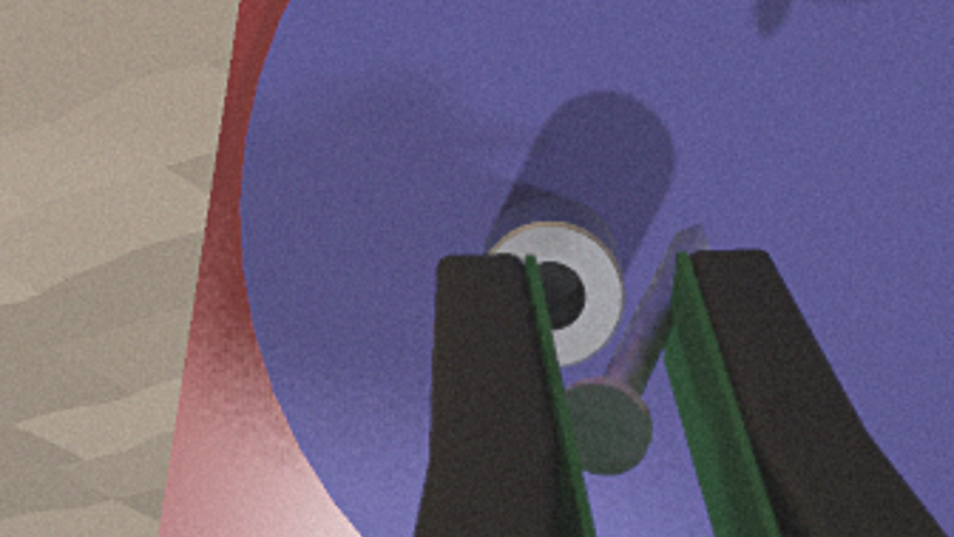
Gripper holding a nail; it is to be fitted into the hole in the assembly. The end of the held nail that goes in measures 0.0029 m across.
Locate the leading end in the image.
(700, 225)
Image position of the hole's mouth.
(550, 296)
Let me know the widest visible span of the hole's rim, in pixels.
71 px
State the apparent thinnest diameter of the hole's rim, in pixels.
69 px
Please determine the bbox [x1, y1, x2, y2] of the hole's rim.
[515, 261, 585, 331]
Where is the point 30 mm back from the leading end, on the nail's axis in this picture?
(619, 391)
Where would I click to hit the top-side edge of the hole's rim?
(550, 261)
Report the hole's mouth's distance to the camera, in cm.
16.7 cm
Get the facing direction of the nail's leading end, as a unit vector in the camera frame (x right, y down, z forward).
[0.33, -0.26, 0.91]
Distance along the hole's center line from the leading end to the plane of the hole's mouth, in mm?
Hard to tell from nearly end-on: roughly 0 to 16 mm. A side view would settle it.
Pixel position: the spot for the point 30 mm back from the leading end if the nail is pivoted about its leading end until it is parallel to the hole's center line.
(733, 308)
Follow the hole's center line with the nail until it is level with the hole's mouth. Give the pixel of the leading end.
(696, 214)
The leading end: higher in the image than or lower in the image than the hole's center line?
Higher
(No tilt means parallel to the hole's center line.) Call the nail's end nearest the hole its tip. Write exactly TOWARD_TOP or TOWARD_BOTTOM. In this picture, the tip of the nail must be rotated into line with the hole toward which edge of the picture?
TOWARD_BOTTOM
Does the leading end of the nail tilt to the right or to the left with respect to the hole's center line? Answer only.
Right
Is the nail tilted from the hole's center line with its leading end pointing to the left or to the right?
Right
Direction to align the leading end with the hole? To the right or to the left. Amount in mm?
Left, 11.7 mm
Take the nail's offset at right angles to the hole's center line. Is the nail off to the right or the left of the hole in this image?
The right
